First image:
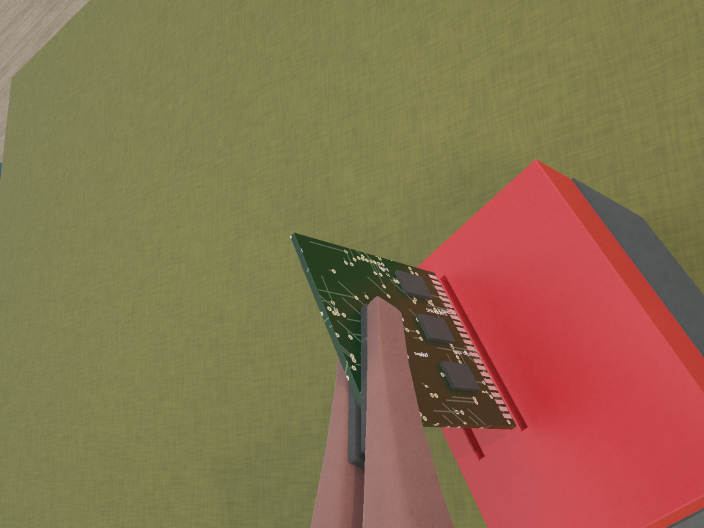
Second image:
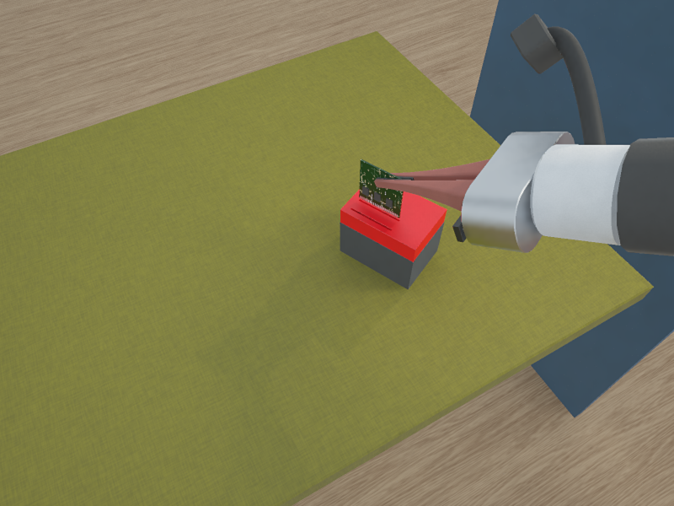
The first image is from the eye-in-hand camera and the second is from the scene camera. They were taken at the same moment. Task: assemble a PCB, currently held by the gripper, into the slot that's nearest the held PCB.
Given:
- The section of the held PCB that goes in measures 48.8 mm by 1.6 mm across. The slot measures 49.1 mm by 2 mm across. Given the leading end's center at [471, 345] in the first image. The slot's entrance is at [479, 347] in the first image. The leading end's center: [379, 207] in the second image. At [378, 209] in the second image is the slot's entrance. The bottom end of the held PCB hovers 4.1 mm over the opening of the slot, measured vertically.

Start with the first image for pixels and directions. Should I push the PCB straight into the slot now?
Yes. It's lined up and straight, so slide it straight in.
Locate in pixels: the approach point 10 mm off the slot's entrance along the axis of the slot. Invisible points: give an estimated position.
[458, 343]
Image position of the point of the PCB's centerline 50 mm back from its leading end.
[337, 322]
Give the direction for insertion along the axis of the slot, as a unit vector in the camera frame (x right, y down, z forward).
[0.69, 0.18, 0.70]
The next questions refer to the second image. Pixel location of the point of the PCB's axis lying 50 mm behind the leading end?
[382, 172]
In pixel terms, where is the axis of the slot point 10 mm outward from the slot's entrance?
[379, 203]
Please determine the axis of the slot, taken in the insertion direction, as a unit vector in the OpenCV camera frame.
[0.02, 0.58, 0.81]
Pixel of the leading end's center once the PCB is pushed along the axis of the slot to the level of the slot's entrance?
[378, 209]
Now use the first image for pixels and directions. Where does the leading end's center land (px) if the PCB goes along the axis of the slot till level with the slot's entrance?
[479, 347]
